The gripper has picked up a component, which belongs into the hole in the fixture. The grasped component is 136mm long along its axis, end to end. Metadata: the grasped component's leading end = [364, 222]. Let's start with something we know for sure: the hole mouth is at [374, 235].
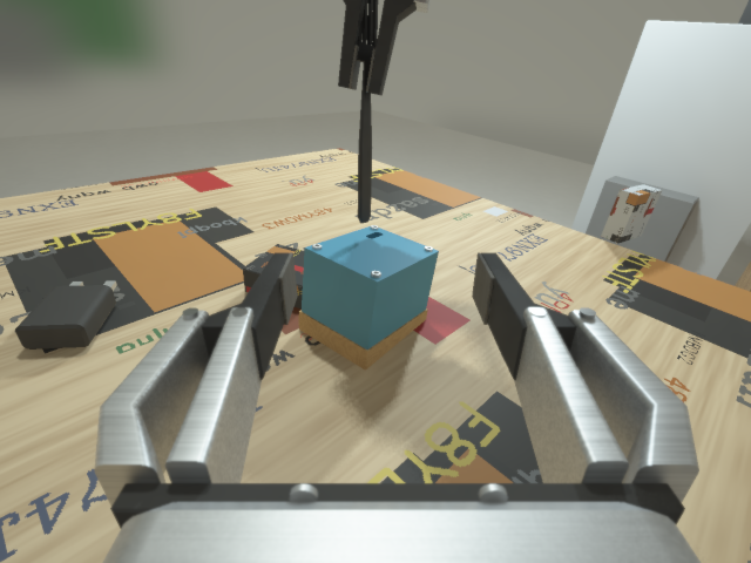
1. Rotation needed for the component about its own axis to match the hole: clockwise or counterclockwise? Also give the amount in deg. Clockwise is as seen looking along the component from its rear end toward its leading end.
Hard to tell from this view: somewhere between 18° clockwise and 12° counterclockwise. A closer look or another angle would help.
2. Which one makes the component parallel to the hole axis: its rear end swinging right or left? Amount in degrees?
Right, 6°
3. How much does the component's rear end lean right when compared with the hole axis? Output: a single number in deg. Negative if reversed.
-6
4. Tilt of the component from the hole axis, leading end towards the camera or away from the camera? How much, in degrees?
Towards, 9°
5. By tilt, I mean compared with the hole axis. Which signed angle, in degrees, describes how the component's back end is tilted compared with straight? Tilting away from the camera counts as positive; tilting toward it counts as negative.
+9°
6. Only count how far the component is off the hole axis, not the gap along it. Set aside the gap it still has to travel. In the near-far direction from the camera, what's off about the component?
It's too near the camera.
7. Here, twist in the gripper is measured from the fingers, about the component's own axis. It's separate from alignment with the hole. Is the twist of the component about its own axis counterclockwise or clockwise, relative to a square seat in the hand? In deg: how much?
Can't tell exactly from this view: probably between 50° clockwise and 19° clockwise. I'd look again from closer, or from another side.
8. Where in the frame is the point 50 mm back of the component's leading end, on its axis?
[365, 145]
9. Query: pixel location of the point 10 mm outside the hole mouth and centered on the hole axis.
[376, 222]
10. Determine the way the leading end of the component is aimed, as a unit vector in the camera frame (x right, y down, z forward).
[-0.02, 0.95, 0.31]
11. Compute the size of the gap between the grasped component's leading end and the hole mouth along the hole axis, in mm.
11.3 mm
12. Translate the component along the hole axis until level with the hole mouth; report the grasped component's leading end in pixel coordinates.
[362, 237]
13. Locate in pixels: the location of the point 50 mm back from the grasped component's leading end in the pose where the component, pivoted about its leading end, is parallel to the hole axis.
[373, 147]
